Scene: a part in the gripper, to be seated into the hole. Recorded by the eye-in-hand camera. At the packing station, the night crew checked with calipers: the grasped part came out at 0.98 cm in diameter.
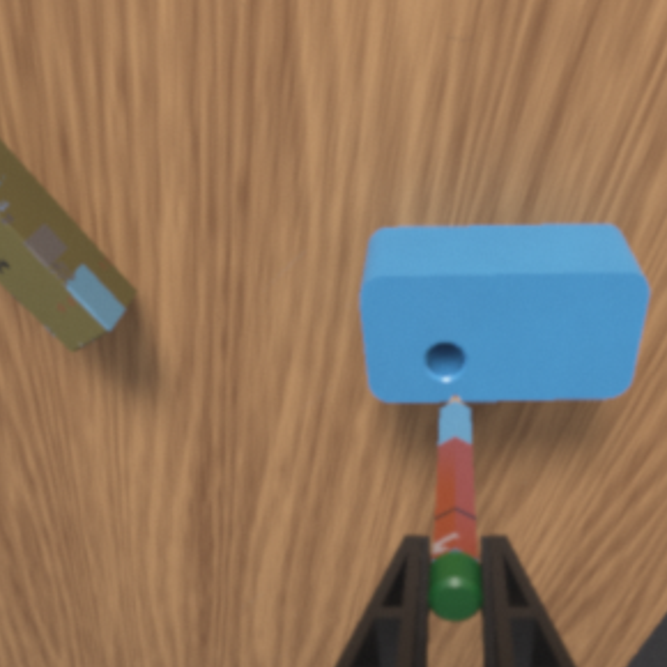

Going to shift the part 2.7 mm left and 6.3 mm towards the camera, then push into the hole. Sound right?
Not yet. Swing the part's tail end 13 deg away from the camera, pivoting on its leading end. Then make that move, and guide it straight in.

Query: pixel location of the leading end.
[455, 395]

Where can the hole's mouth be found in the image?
[445, 361]

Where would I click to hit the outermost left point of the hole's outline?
[426, 362]

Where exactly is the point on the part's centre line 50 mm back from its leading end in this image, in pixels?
[455, 467]

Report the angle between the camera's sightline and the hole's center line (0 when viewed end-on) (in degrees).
31 deg

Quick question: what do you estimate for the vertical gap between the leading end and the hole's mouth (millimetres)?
9.6 mm

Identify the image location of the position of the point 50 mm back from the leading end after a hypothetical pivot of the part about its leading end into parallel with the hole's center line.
[460, 505]

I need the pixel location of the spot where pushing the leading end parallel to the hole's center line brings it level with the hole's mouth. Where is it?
[454, 379]
